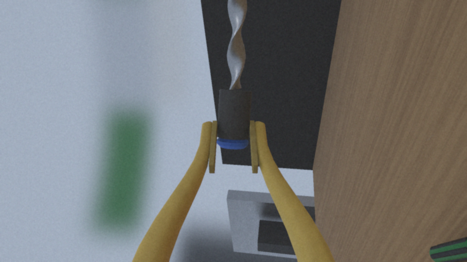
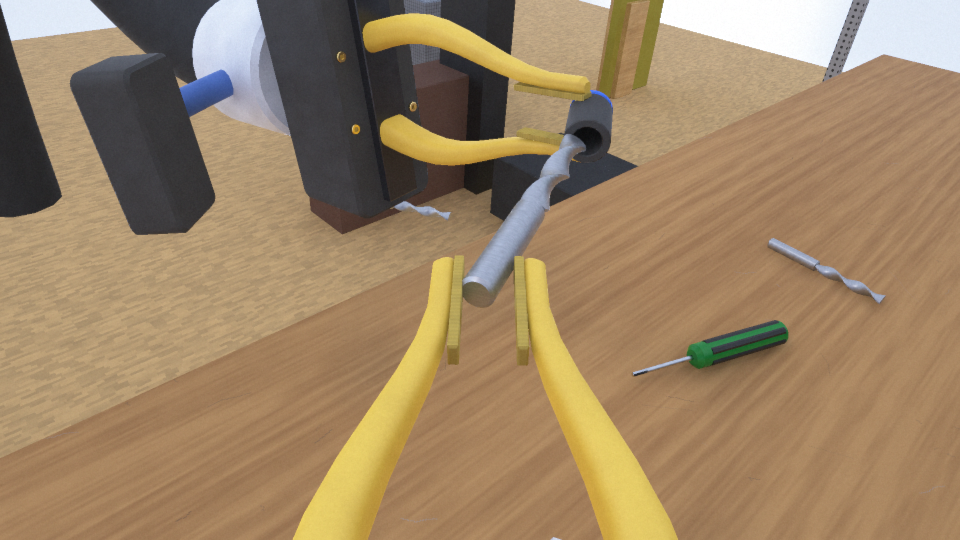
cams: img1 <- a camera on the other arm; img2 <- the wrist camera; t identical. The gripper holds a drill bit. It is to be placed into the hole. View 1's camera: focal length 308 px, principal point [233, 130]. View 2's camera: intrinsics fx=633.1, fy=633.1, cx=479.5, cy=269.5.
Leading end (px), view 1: [235, 88]
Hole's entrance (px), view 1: [235, 90]
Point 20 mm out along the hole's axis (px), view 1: [238, 50]
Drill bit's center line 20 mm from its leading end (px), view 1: [236, 47]
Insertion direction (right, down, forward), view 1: [-0.06, 0.99, 0.14]
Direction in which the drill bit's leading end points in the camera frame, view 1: [-0.02, 0.95, 0.31]
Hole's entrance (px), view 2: [586, 141]
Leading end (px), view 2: [575, 142]
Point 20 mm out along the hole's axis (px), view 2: [582, 167]
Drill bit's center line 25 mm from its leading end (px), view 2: [555, 172]
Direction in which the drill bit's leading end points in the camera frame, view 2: [0.36, -0.53, 0.76]
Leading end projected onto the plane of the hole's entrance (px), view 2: [575, 141]
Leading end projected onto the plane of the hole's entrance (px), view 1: [235, 90]
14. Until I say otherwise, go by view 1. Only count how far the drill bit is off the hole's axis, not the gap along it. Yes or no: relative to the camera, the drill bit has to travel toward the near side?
No
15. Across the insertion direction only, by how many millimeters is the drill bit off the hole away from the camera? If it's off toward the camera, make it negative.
-4 mm
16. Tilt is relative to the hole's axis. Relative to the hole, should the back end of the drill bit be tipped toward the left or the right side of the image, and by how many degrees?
Toward the right side, 2 degrees
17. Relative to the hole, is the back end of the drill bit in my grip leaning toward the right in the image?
No
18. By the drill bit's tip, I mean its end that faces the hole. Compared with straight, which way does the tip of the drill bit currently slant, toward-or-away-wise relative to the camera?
Away from the camera
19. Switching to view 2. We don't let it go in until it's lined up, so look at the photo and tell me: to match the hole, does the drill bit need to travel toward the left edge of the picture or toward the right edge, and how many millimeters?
Toward the right edge, 4 mm
